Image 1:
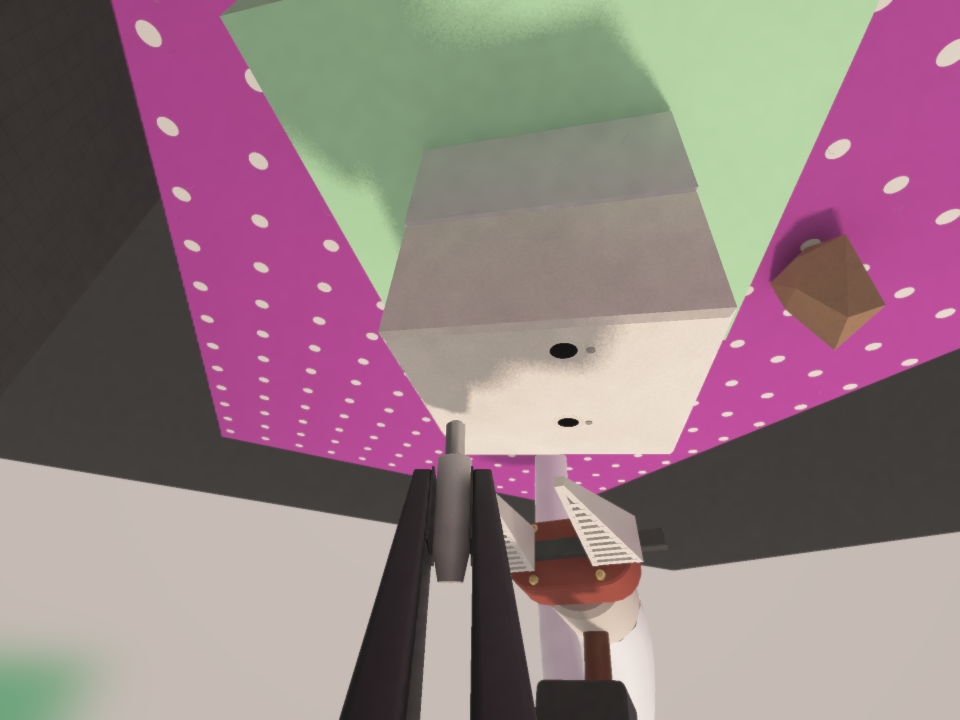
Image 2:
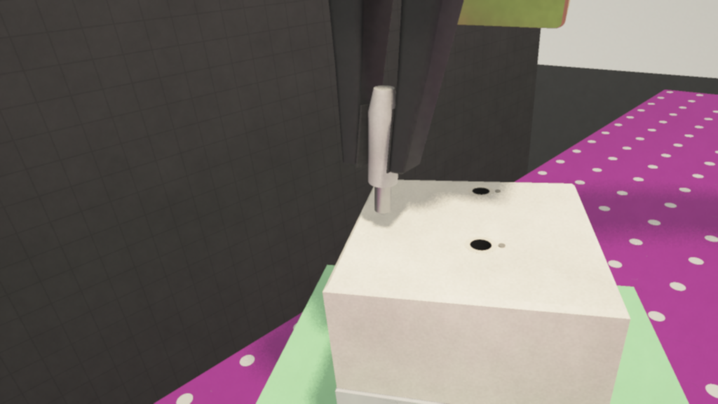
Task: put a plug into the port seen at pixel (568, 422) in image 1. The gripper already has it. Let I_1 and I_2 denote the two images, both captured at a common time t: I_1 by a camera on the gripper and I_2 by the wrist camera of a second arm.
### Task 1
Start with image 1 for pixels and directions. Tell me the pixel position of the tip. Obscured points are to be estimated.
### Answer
x=455, y=422

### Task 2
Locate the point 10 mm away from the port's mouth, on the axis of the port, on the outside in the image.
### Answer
x=569, y=454

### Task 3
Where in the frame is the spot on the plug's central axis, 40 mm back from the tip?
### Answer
x=450, y=579

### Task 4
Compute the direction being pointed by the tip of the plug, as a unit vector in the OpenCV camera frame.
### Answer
[0.00, -0.83, 0.56]

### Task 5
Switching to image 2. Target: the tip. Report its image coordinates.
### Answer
x=382, y=211

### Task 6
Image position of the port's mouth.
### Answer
x=480, y=244

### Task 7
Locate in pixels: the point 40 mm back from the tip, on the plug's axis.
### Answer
x=384, y=90

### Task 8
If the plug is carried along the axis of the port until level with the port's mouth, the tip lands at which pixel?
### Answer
x=383, y=223

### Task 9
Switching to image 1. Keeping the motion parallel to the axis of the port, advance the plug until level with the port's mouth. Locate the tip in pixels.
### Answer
x=457, y=409

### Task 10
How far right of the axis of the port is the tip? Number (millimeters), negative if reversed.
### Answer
-32.5

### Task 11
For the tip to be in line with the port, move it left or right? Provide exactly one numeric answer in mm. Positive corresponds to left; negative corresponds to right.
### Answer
-32.5

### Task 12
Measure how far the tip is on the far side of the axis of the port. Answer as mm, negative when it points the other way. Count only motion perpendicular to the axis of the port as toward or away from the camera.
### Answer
-5.4

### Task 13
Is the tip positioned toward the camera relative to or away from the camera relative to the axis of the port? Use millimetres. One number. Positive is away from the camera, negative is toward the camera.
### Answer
-5.4

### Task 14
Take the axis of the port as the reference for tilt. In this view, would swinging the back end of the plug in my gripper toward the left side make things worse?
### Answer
No

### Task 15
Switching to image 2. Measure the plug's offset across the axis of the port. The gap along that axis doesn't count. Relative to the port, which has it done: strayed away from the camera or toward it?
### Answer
away
